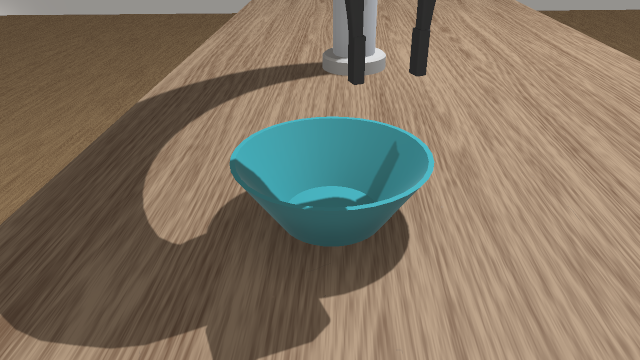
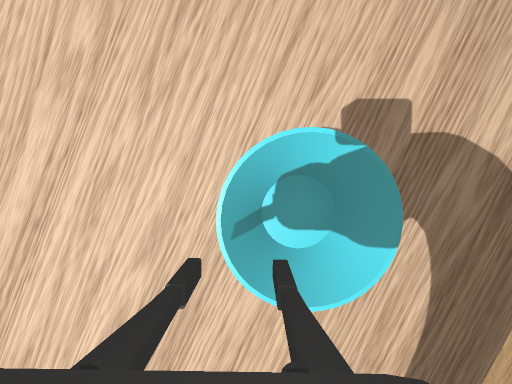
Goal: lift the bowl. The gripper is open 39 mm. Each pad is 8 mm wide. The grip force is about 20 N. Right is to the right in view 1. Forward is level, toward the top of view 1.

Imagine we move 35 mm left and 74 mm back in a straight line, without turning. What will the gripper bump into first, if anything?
Nothing
